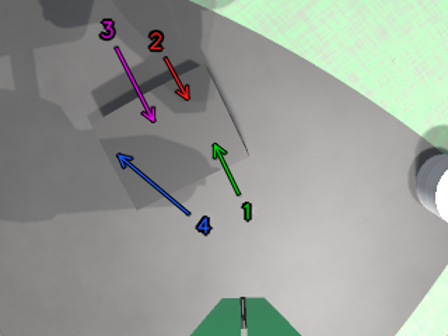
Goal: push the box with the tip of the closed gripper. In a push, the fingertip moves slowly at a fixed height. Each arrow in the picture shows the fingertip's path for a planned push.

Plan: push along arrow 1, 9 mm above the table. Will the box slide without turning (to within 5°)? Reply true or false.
false

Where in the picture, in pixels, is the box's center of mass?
(172, 136)

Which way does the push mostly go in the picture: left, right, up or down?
up

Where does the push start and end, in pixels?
From (238, 194) to (215, 145)
